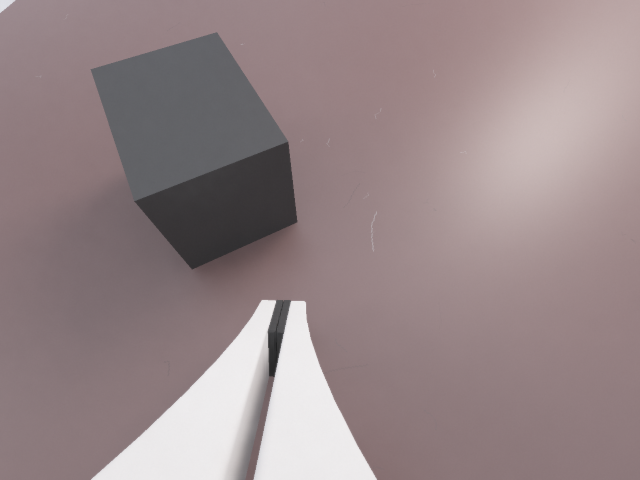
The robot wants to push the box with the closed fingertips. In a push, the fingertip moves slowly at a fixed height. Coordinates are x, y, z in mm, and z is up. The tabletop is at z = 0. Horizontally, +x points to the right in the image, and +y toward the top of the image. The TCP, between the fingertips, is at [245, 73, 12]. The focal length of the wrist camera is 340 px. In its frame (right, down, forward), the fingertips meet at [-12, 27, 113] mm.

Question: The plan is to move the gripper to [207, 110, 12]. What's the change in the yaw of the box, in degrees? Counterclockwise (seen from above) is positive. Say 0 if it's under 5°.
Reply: -20

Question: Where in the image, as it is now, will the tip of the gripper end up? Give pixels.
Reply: [190, 225]
